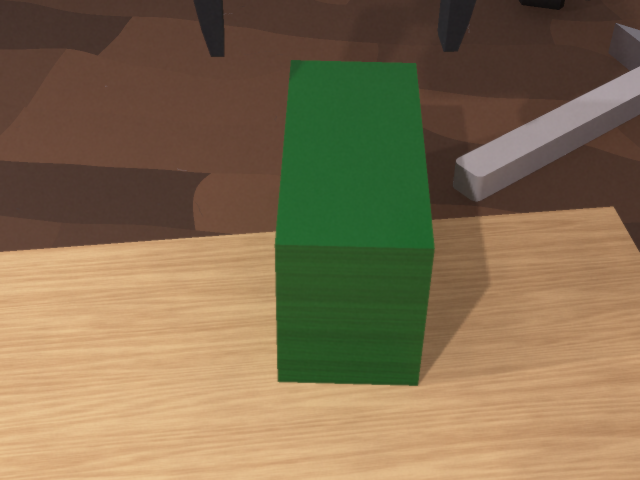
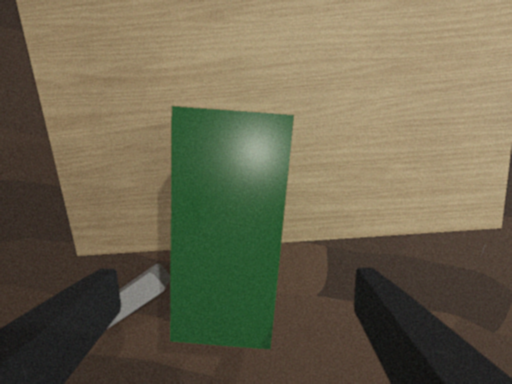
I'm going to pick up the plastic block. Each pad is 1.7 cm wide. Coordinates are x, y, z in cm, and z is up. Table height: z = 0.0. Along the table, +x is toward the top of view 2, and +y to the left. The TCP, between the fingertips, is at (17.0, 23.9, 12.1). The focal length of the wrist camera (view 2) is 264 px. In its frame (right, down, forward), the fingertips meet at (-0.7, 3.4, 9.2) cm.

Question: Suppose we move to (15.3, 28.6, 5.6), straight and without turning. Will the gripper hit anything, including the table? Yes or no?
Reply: Yes

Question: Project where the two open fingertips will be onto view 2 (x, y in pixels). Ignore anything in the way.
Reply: (101, 252) and (236, 251)
